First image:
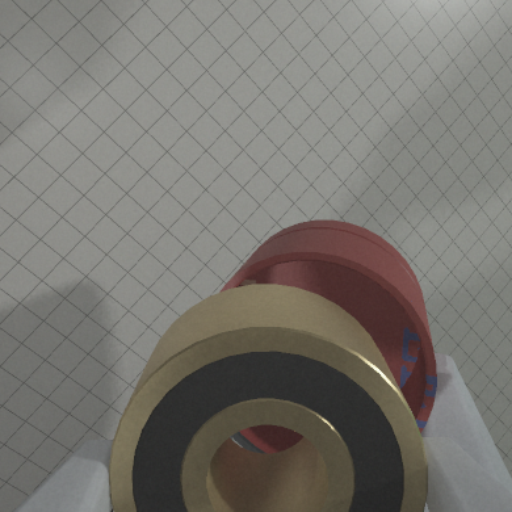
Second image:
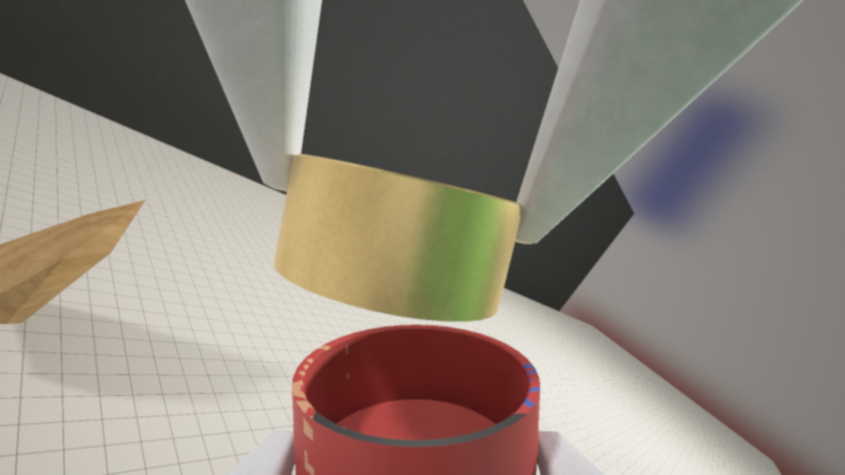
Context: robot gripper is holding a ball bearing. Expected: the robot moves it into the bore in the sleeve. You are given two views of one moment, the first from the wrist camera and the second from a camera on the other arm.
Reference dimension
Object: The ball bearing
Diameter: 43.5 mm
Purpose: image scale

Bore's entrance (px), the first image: [311, 368]
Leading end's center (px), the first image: [266, 407]
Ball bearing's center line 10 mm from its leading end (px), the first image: [266, 441]
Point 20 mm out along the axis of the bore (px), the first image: [295, 424]
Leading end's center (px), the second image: [388, 279]
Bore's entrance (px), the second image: [416, 367]
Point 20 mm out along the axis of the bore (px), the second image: [416, 270]
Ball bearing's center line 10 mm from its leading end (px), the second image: [399, 230]
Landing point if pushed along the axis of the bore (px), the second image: [389, 365]
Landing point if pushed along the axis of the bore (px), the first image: [284, 361]

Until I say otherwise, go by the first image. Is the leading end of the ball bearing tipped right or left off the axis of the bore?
Left

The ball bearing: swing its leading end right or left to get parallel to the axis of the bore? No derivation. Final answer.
Right

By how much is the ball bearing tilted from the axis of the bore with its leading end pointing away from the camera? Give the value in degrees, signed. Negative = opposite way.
6

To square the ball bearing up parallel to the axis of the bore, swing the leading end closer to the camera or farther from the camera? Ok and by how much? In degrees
6° closer

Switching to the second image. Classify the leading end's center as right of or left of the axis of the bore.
Left

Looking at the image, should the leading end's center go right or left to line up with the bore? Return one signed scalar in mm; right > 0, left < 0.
5.5
